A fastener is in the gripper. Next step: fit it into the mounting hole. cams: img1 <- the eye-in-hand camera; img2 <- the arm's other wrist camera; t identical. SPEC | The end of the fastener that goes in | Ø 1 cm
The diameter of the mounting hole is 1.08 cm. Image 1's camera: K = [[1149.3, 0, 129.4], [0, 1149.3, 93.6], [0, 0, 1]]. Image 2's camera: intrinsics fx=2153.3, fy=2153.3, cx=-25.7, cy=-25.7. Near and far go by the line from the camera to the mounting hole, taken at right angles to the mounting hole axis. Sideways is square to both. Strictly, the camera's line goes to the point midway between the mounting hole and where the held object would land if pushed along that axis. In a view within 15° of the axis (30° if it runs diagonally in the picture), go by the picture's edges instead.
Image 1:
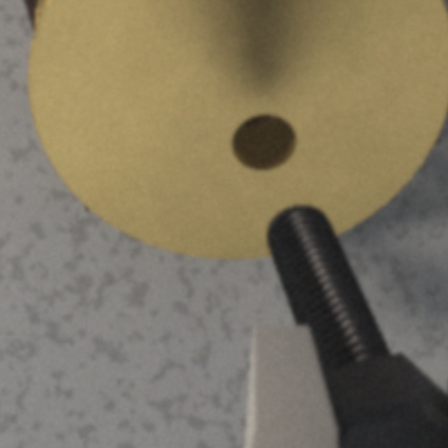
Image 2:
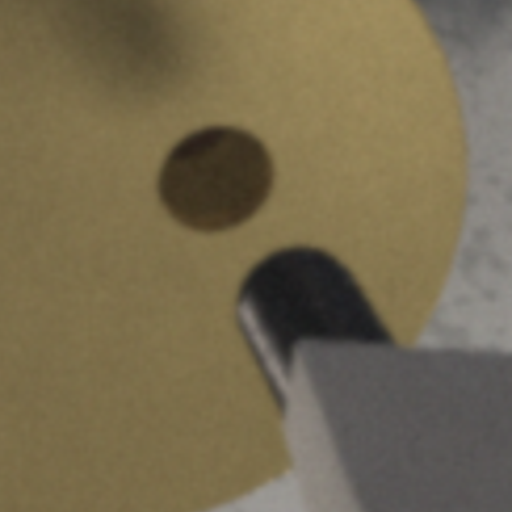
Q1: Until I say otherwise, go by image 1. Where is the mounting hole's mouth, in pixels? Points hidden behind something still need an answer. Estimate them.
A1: (264, 142)
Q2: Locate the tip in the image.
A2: (298, 231)
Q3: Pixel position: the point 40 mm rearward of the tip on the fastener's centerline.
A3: (375, 420)
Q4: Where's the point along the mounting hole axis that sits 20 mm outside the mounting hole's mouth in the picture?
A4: (278, 210)
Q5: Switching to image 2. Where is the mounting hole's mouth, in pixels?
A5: (216, 179)
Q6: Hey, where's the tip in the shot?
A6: (295, 299)
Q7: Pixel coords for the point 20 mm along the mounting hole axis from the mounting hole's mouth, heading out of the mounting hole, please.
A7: (273, 290)
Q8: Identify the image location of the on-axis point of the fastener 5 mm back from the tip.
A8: (310, 327)
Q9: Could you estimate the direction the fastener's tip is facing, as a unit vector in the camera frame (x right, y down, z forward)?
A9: [-0.10, -0.29, 0.95]
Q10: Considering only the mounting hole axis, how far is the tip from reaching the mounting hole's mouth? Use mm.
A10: 25.4 mm
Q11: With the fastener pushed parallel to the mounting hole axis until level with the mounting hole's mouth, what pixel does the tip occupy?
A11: (219, 157)
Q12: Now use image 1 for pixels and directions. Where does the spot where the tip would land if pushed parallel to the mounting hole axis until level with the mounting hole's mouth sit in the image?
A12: (277, 143)
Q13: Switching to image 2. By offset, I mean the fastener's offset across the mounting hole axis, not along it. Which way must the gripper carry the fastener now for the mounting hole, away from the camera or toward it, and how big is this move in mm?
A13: Away from the camera, 1.8 mm.
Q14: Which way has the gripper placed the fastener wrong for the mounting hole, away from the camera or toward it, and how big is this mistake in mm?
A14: Toward the camera, 1.8 mm.
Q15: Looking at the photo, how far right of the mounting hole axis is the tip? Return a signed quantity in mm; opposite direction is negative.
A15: 1.2
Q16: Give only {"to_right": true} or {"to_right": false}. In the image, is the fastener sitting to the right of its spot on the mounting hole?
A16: {"to_right": true}
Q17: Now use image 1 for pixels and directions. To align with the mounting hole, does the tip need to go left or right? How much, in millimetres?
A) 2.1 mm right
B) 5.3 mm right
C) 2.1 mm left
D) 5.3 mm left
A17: C
